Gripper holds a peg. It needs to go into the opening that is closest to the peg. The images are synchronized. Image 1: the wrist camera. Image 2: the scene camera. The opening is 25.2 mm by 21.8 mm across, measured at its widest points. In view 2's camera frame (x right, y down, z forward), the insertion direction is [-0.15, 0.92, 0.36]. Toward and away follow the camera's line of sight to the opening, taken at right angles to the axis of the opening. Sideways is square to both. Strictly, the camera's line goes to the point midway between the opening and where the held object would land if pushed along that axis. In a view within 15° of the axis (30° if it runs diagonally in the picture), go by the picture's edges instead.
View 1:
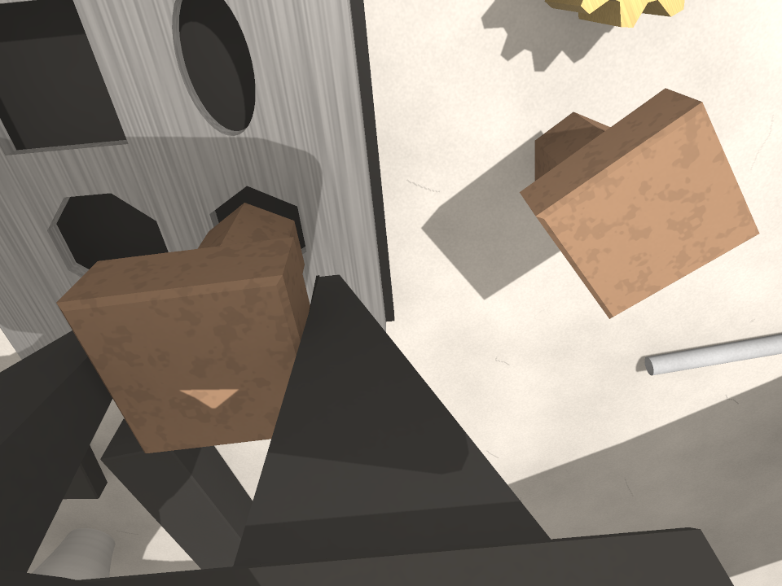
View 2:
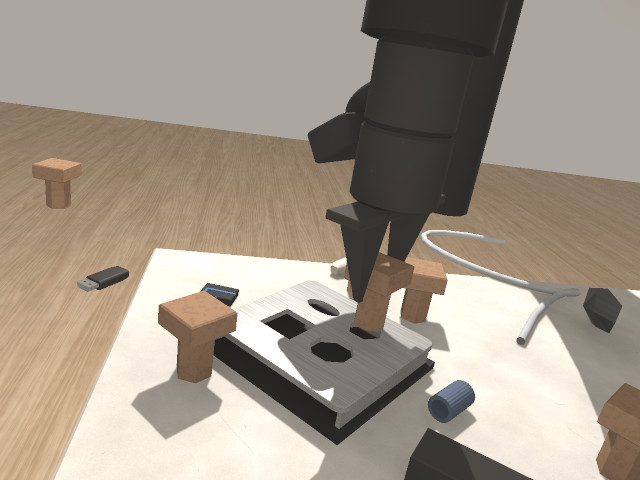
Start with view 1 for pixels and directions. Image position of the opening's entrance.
(259, 233)
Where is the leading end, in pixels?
(257, 248)
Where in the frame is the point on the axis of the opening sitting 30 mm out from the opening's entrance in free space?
(228, 300)
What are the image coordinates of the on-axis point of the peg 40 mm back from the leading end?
(214, 353)
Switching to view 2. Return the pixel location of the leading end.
(368, 323)
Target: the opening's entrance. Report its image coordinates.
(365, 330)
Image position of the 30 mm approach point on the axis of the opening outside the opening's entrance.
(373, 292)
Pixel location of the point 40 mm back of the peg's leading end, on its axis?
(379, 271)
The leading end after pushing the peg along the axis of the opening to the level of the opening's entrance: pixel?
(367, 330)
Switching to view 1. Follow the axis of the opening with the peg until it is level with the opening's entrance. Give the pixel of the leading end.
(262, 237)
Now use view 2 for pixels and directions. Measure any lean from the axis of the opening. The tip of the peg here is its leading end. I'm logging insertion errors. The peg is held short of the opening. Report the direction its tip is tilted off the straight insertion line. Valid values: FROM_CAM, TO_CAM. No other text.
TO_CAM
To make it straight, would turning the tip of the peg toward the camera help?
No
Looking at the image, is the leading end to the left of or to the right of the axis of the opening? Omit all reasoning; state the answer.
Right
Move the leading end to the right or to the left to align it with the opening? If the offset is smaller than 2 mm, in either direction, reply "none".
none
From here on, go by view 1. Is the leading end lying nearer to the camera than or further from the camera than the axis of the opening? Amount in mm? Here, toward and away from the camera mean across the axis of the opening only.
Further, 0.6 mm
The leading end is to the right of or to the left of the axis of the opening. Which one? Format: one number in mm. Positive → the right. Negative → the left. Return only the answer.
1.1
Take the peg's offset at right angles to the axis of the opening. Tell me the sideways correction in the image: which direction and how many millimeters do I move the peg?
Left, 1.1 mm
